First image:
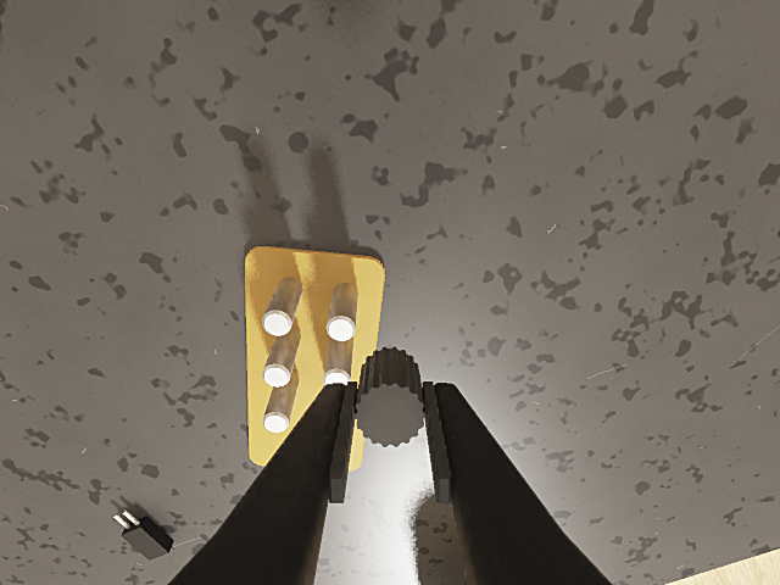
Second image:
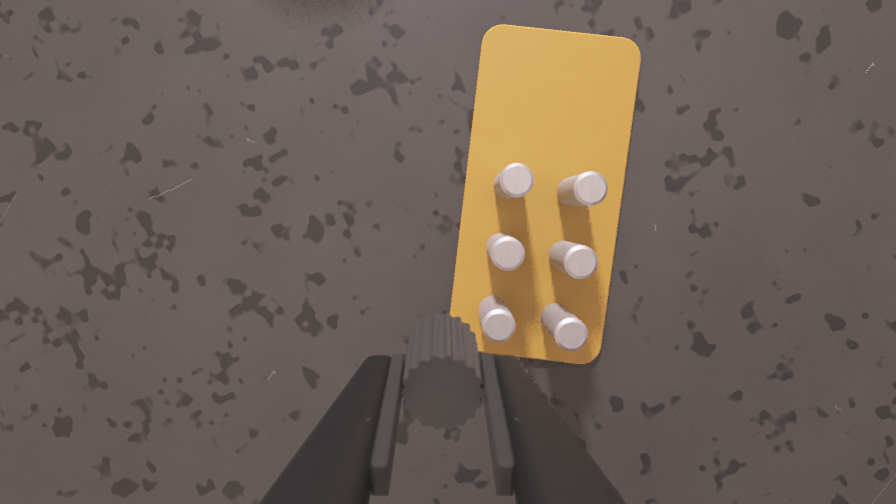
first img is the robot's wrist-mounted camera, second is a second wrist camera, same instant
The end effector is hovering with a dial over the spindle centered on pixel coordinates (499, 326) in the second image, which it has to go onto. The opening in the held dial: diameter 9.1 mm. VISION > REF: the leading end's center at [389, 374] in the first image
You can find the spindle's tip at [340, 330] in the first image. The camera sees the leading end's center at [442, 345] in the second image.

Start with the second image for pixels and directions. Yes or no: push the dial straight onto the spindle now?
No. Tilt the dial's back end 11.1 degrees toward the top of the picture, pivoting on its leading end. Move the dial 14.1 mm right. Then slide it straight on.
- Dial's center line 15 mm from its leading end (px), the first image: [389, 402]
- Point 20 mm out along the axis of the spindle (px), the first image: [335, 369]
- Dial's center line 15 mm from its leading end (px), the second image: [442, 378]
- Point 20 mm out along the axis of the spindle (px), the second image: [505, 345]
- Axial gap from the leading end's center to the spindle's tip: 22.0 mm
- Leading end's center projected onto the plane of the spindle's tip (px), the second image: [444, 324]
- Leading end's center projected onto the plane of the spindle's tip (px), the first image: [387, 330]
